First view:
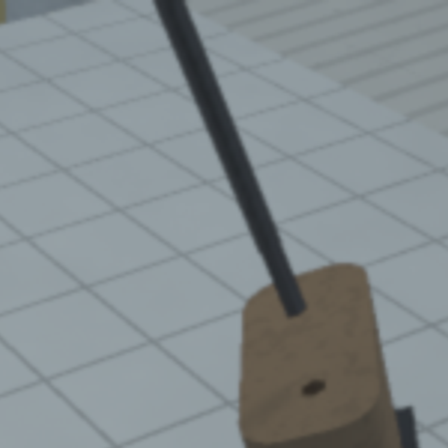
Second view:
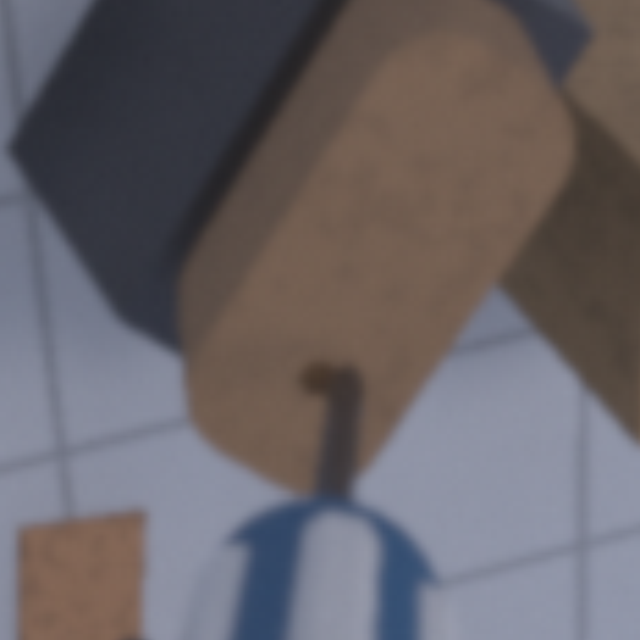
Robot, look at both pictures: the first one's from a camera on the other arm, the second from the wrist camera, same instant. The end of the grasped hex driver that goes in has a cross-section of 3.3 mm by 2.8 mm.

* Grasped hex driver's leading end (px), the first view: [296, 311]
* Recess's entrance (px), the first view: [313, 387]
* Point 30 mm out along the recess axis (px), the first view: [260, 179]
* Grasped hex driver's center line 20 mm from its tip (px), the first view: [240, 174]
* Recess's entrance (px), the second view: [318, 379]
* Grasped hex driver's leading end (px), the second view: [347, 381]
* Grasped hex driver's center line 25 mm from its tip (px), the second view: [338, 452]
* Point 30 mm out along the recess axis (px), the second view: [339, 499]
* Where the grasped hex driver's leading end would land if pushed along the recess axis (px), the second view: [339, 345]
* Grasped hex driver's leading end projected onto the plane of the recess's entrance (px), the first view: [312, 373]
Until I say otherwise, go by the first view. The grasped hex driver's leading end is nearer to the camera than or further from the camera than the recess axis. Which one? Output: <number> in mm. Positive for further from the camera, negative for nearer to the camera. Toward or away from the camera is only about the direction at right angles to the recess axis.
+3.6
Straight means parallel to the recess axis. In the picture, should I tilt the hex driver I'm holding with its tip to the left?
Yes
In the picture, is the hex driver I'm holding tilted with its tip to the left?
No
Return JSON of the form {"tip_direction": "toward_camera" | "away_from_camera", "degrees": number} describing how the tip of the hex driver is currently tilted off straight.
{"tip_direction": "toward_camera", "degrees": 3}
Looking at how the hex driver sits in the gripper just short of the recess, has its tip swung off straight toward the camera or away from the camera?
Its tip has swung 3° toward the camera.
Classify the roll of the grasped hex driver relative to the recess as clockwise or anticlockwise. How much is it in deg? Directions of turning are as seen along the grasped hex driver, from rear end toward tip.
Can't tell exactly from this view: somewhere between 13 deg clockwise and 24 deg anticlockwise. I'd look again from closer, or from another side.
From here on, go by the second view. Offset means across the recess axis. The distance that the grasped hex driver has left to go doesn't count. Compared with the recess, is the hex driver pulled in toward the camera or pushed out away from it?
Pulled in
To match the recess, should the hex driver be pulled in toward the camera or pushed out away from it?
Pushed out
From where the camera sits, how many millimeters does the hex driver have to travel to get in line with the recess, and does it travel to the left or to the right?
2.4 mm, to the left
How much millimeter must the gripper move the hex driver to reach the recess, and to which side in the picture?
2.4 mm to the left
